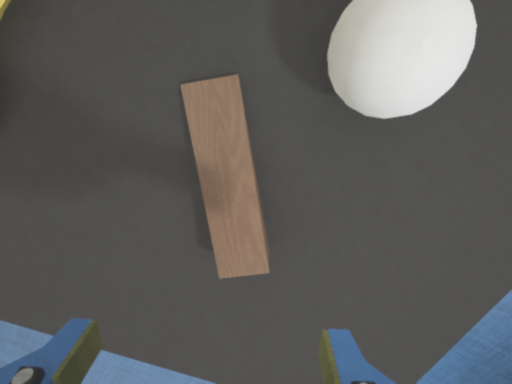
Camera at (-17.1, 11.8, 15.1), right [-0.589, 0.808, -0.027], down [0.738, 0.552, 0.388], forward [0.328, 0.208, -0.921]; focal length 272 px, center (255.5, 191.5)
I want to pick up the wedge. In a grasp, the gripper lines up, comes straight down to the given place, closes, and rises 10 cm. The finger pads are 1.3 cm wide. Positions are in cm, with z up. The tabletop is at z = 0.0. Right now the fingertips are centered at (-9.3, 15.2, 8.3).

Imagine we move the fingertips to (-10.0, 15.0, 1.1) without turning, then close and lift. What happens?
It's held firmly, and lifts cleanly.

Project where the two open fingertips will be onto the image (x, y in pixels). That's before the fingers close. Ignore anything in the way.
(169, 217) and (301, 222)

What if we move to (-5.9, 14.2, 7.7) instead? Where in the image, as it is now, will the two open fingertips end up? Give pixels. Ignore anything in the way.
(51, 356) and (241, 364)

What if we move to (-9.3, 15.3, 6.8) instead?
(121, 300) and (313, 308)

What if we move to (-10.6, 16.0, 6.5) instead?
(156, 283) and (348, 291)

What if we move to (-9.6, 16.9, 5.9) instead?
(169, 298) and (344, 305)

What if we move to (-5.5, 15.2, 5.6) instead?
(100, 329) and (257, 335)

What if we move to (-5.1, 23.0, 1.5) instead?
(234, 332) and (346, 336)
